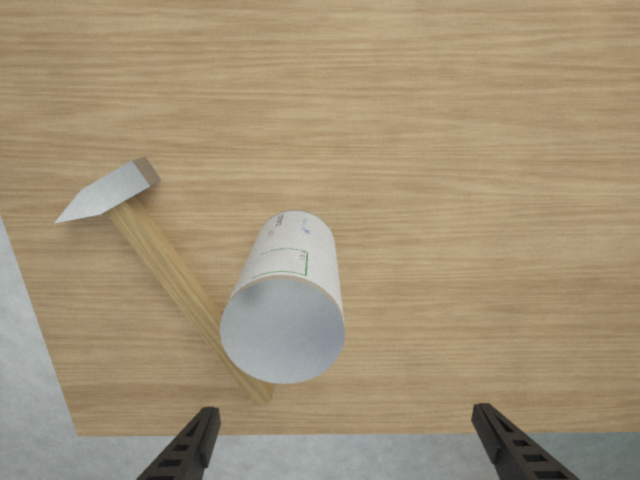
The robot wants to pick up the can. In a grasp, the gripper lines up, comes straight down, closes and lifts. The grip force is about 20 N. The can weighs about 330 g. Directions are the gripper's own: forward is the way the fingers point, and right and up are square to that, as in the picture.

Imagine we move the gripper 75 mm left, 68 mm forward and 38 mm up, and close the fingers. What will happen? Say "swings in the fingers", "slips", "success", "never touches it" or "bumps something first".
bumps something first

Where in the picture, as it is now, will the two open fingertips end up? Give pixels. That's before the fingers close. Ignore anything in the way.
[108, 264] and [296, 261]

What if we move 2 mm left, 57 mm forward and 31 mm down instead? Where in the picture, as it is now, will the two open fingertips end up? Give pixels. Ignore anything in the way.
[247, 374] and [422, 372]

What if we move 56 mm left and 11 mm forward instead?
[99, 396] and [335, 393]
